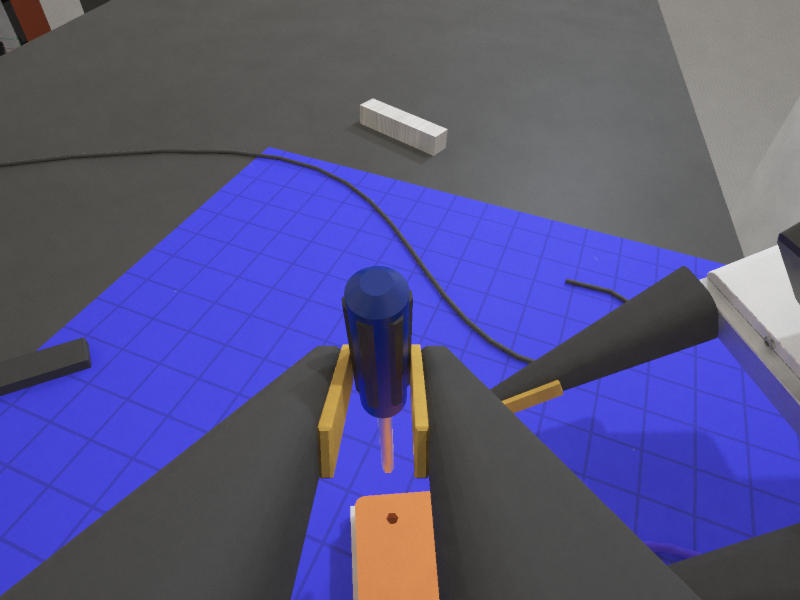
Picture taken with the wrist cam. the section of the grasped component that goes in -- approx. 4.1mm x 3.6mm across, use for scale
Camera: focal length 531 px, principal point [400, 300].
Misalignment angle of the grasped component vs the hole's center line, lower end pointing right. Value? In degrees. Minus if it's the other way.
1.8

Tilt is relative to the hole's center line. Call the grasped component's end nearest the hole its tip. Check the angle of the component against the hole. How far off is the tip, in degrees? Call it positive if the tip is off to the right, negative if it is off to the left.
+1.8°

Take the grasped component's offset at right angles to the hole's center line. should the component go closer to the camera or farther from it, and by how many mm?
closer to the camera, 0.9 mm
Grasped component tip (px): [388, 468]

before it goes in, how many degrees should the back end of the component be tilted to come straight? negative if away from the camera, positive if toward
-10.3°

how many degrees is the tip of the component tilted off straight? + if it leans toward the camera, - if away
-10.3°
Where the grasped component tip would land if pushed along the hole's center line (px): [385, 515]
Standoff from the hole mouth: 40.6 mm
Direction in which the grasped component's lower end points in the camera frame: [0.00, 0.56, 0.83]
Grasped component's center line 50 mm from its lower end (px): [384, 412]

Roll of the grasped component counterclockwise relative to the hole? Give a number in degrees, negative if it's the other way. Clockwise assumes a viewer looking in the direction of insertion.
-5.3
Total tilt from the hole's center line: 10.5 deg
